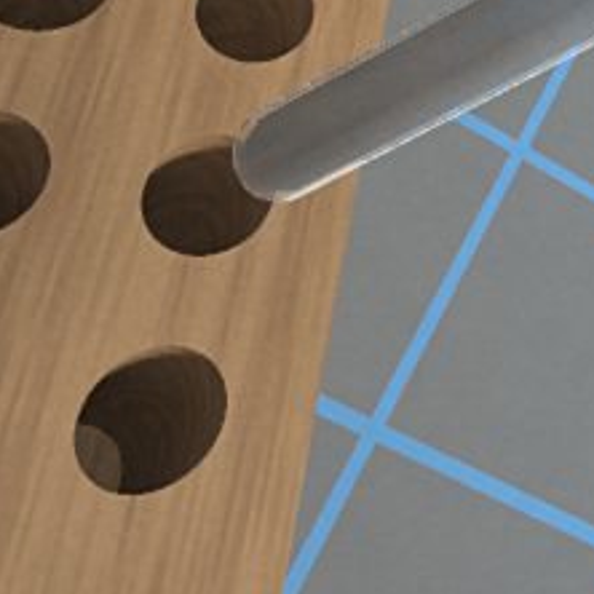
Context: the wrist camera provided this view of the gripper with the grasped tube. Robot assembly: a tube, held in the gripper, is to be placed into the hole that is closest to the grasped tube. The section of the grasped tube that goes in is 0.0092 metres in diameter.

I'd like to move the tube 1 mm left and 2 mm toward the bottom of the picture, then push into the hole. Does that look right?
Not yet. That move goes the wrong way. Tilt the tube's tail end 19 deg left and 10 deg toward the bottom of the picture, pivoting on its tip. Move the tube 1 mm left and 2 mm toward the top of the picture. Then slide it straight in.
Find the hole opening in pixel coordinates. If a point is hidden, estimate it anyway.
x=210, y=193
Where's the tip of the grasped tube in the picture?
x=272, y=157
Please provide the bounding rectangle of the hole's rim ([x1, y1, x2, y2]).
[141, 134, 274, 256]
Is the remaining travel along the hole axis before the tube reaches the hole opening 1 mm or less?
no
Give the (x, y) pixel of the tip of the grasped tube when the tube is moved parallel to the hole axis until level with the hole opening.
x=215, y=212
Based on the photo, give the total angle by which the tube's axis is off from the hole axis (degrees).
21
